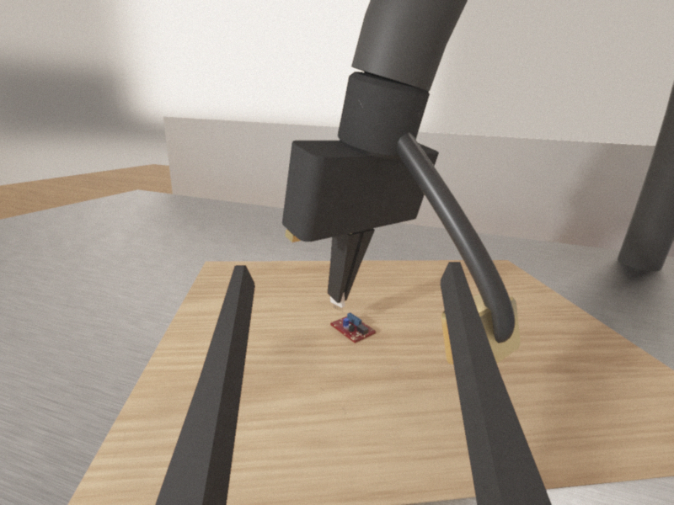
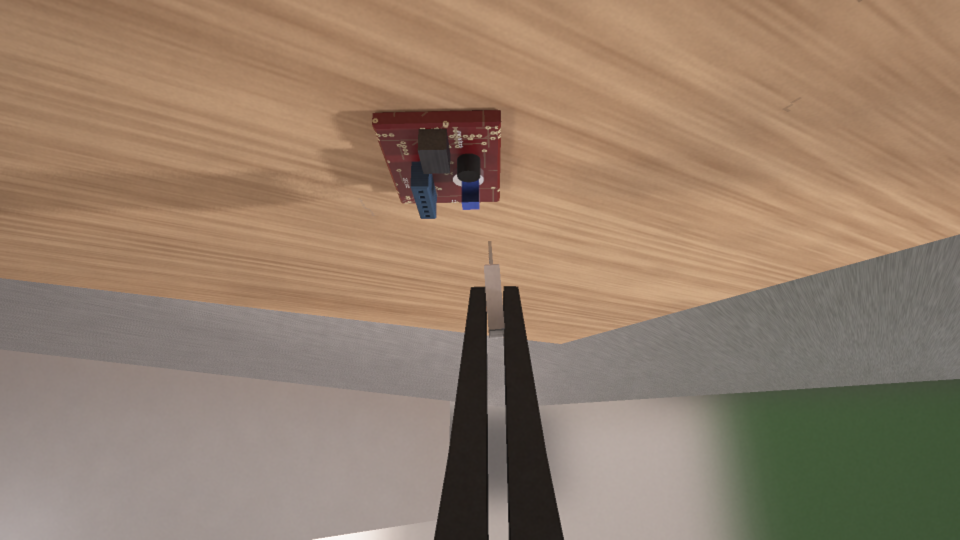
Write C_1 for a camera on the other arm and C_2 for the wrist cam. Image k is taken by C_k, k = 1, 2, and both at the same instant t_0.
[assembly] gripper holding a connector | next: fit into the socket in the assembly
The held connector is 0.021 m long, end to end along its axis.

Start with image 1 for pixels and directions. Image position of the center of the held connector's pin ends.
(338, 309)
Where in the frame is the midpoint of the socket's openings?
(354, 316)
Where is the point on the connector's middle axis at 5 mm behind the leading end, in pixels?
(337, 305)
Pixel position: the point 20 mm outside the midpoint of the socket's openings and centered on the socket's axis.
(355, 297)
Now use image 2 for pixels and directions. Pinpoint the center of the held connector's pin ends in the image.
(489, 248)
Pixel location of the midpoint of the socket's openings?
(424, 204)
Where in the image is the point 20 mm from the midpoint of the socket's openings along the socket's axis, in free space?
(421, 285)
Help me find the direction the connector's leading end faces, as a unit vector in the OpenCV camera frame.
[-0.07, -0.97, 0.23]
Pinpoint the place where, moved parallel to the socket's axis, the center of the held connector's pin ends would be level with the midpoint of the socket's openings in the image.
(489, 215)
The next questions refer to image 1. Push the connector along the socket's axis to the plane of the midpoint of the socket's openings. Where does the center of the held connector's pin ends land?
(337, 318)
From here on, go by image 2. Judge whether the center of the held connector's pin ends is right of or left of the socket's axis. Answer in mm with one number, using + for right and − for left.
15.8
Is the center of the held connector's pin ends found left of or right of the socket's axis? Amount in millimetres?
right, 15.8 mm
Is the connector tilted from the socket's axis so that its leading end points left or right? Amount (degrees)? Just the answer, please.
left, 3.9 degrees
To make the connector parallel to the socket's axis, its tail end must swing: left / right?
left
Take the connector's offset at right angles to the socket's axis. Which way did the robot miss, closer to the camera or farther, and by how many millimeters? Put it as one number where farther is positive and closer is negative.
+5.3 mm
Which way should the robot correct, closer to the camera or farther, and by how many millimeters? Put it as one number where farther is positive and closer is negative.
-5.3 mm
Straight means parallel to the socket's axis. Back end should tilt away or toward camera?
toward
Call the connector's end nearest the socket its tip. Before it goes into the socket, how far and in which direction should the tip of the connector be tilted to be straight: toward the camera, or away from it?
5.5° away from the camera
